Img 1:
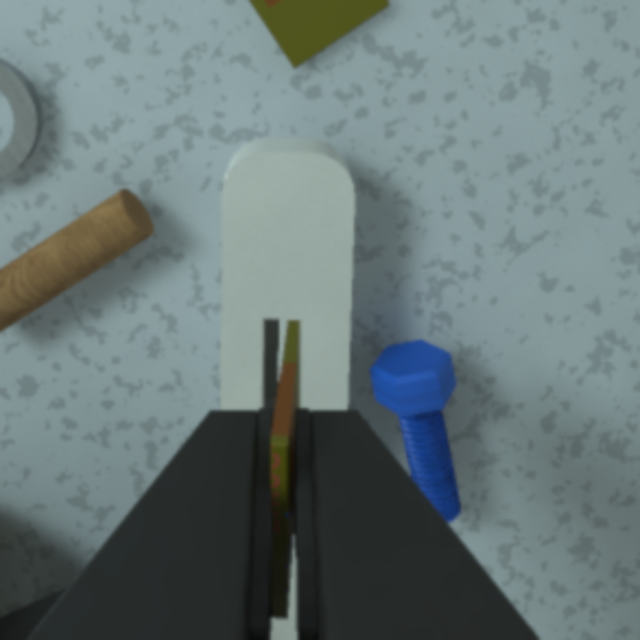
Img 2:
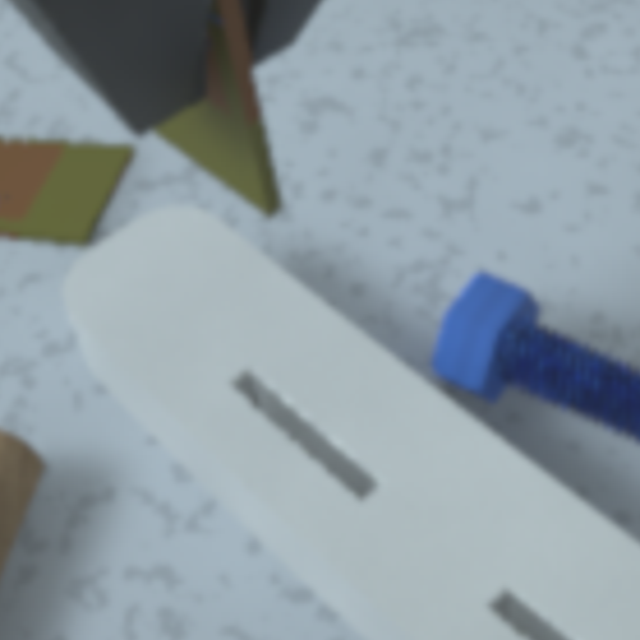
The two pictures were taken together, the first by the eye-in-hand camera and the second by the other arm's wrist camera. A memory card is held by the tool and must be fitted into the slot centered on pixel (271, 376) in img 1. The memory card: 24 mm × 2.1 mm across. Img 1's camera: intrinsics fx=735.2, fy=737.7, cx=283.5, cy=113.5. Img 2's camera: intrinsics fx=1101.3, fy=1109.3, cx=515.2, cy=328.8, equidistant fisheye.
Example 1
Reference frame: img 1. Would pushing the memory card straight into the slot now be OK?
Not yet. Swing the memory card's back end 4 deg right, pivoting on its leading end. Shift the memory card 4.3 mm left and 15.9 mm away from the camera. Then push it straight in.
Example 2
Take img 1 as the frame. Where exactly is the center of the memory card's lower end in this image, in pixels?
(294, 388)
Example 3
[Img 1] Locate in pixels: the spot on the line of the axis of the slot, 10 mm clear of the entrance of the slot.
(270, 403)
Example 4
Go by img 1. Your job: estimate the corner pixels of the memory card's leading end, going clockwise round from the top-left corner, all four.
(287, 319), (300, 319), (300, 455), (287, 454)
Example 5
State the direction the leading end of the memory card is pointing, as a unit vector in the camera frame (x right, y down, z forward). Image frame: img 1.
[0.07, -0.18, 0.98]
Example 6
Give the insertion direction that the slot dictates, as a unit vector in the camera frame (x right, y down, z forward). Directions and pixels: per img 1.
[0.00, -0.18, 0.98]
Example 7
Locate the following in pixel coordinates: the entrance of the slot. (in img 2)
(303, 431)
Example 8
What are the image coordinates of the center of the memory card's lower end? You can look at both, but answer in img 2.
(210, 165)
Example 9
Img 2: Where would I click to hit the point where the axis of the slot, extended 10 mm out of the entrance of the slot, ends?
(293, 382)
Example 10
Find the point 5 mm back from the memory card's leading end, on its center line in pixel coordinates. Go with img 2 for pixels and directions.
(200, 133)
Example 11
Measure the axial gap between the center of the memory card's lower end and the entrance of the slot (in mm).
31.6 mm
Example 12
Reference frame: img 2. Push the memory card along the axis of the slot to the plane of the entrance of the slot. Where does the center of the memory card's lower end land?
(248, 345)
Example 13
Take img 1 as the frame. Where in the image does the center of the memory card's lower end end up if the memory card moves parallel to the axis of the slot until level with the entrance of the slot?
(292, 304)
